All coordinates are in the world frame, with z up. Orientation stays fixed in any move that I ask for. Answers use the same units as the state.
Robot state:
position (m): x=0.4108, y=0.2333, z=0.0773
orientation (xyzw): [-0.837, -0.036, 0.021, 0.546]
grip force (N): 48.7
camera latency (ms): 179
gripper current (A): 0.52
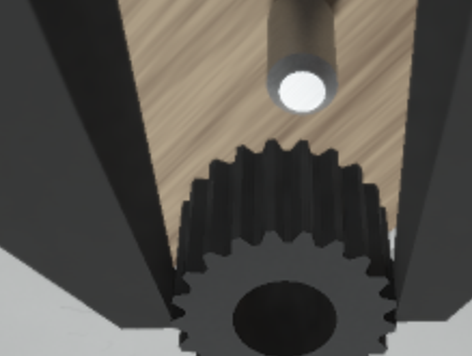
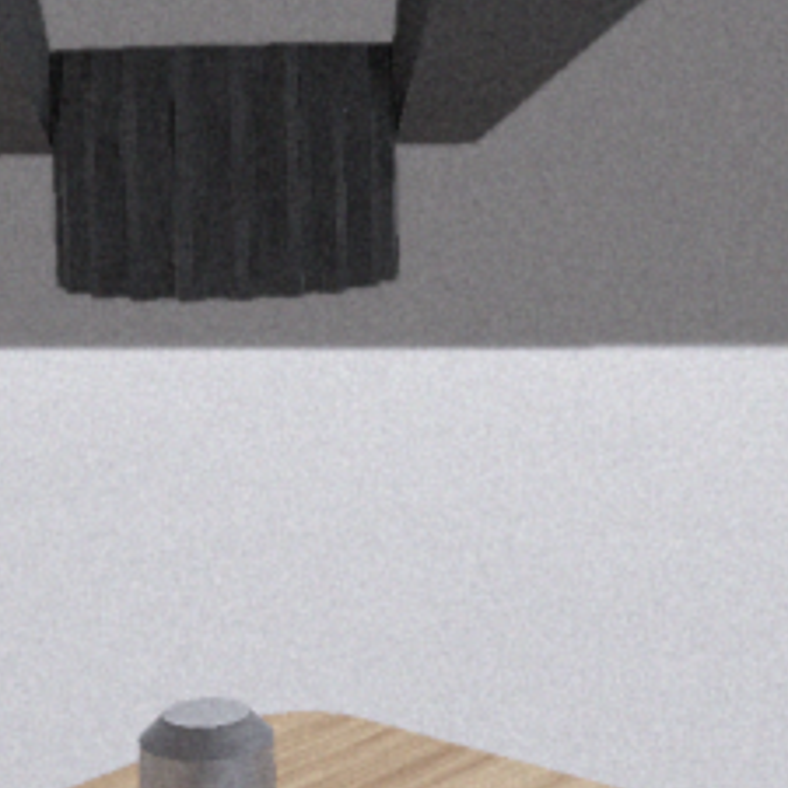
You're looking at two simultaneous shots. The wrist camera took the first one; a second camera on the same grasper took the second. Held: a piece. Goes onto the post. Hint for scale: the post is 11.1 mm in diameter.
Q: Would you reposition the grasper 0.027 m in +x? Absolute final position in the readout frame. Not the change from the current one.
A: x=0.4378, y=0.2333, z=0.0773
